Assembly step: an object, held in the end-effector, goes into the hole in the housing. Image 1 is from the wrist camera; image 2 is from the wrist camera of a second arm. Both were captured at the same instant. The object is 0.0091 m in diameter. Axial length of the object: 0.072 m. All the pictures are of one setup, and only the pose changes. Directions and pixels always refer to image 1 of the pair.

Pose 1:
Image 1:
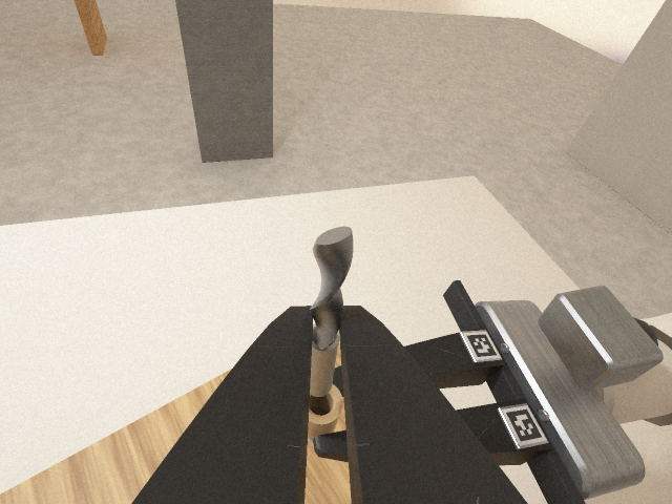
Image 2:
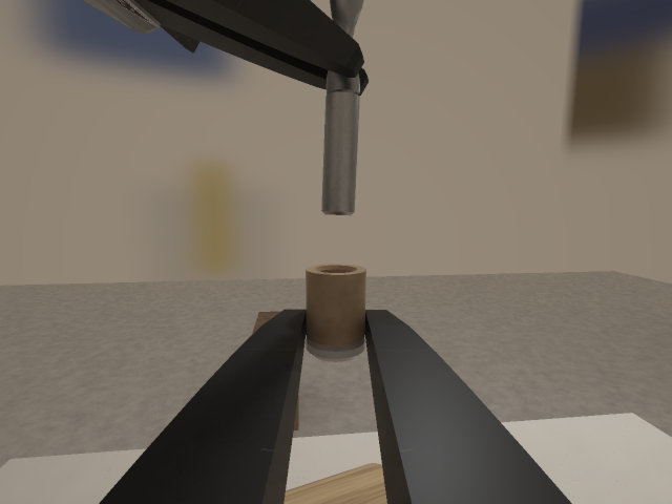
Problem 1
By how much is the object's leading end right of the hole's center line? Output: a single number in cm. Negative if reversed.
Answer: -0.2
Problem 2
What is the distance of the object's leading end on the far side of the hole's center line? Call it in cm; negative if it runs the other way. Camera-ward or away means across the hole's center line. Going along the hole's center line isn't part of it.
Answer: -0.1

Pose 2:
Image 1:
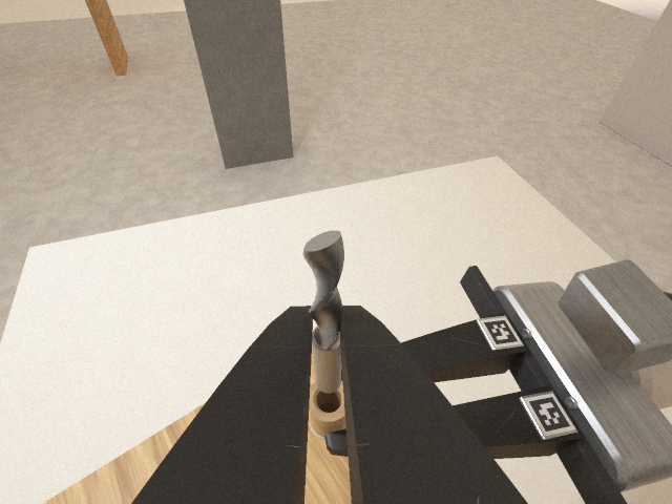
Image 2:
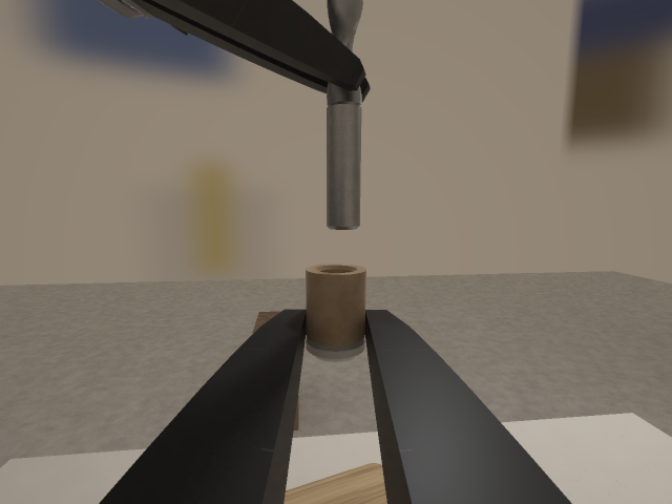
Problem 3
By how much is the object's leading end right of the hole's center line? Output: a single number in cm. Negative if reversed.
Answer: 0.0
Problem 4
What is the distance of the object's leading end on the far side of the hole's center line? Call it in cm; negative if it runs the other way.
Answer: 0.2
